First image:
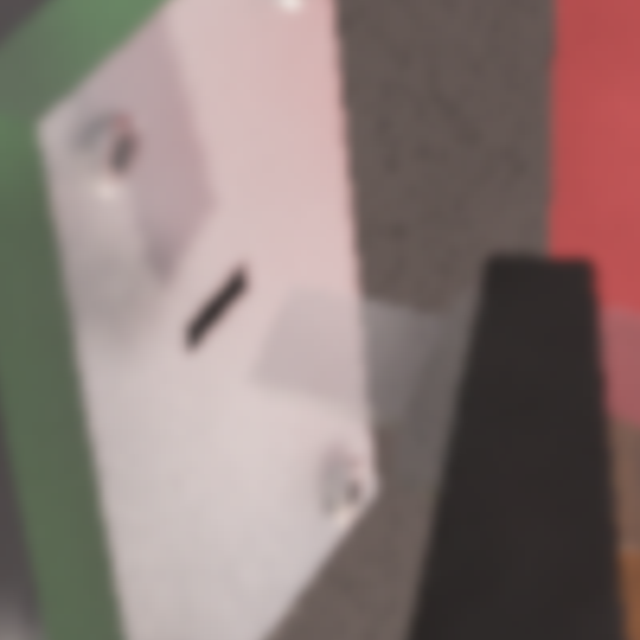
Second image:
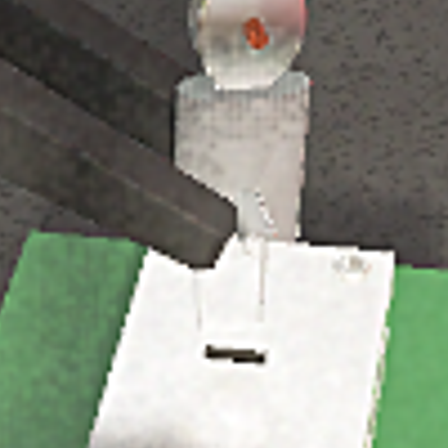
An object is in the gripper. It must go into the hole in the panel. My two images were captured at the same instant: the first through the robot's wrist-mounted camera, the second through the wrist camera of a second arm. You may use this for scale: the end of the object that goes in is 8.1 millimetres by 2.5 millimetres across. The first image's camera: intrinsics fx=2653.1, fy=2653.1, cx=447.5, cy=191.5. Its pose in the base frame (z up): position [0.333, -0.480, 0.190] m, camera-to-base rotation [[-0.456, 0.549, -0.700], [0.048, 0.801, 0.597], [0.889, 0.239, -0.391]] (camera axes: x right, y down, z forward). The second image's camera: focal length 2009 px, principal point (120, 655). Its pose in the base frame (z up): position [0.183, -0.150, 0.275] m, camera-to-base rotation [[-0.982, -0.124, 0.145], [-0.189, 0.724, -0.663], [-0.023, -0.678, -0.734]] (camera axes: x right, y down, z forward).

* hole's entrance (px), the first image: (217, 307)
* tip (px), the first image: (273, 339)
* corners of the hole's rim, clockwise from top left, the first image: (245, 257), (249, 288), (188, 358), (183, 326)
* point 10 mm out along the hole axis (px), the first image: (339, 344)
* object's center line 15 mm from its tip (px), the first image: (465, 386)
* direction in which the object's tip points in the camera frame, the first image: [-0.90, -0.19, 0.39]
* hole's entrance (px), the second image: (235, 355)
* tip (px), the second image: (229, 326)
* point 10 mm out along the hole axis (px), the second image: (237, 295)
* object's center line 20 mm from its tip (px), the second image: (237, 196)
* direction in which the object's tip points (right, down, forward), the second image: [-0.01, 0.70, 0.71]
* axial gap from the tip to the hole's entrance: 5.1 mm
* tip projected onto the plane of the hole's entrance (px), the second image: (228, 357)
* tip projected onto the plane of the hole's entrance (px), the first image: (211, 320)
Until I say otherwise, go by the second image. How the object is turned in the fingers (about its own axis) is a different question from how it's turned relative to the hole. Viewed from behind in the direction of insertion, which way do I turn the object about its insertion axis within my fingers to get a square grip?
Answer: Clockwise
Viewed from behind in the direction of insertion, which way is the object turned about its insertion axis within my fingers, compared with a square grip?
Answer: Anticlockwise
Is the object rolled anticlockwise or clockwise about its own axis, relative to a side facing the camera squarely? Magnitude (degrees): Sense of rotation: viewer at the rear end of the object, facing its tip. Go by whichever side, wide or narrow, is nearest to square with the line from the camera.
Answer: Hard to tell from this view: probably between 7.0° anticlockwise and 35.0° anticlockwise. I'd look again from closer, or from another side.
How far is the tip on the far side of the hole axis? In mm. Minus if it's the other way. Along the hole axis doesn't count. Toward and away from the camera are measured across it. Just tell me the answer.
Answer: -0.4
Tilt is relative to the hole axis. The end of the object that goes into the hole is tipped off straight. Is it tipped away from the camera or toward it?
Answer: toward
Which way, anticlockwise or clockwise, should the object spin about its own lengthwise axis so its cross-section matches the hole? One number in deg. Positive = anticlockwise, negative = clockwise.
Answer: -21.9
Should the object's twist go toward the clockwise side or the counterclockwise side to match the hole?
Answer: clockwise
